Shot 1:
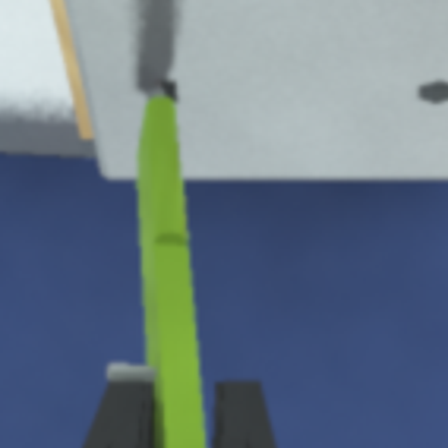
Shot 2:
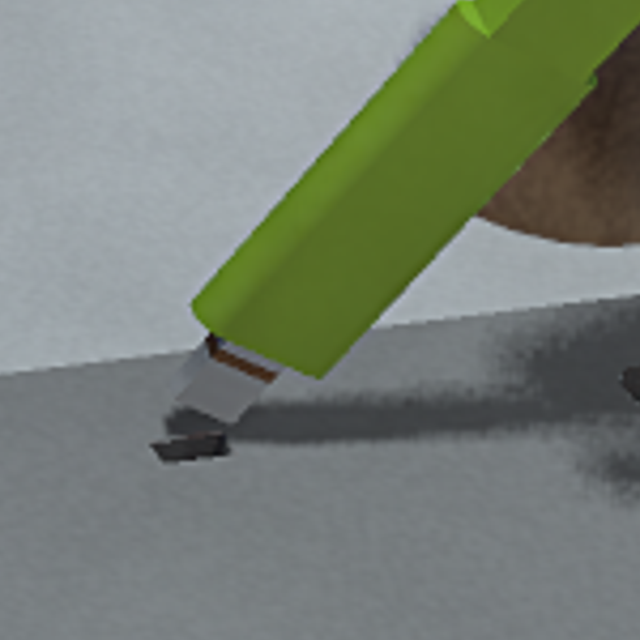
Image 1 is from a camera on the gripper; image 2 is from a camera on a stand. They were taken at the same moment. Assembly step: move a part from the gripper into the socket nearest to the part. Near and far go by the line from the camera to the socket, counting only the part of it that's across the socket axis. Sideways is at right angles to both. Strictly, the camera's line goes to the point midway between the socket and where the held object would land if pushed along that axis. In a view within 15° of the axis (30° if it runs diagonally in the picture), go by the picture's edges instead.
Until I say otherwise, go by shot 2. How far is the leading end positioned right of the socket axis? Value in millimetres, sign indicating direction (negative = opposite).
0
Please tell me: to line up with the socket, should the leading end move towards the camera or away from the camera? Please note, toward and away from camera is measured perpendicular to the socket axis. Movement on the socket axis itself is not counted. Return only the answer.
towards
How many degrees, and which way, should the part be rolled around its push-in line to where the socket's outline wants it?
12° counterclockwise.
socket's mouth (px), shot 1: (168, 92)
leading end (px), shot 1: (153, 104)
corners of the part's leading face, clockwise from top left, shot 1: (148, 87), (164, 89), (158, 121), (143, 119)
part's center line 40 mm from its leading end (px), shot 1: (172, 373)
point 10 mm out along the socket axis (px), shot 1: (165, 174)
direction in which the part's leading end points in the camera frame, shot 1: [-0.10, -0.69, 0.72]
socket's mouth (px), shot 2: (192, 447)
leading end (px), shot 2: (199, 403)
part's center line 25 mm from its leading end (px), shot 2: (508, 63)
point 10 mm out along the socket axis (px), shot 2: (241, 303)
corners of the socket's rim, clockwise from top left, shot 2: (149, 441), (220, 432), (235, 452), (164, 462)
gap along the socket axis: 2 mm
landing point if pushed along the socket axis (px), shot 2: (190, 430)
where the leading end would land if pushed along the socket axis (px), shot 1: (154, 89)
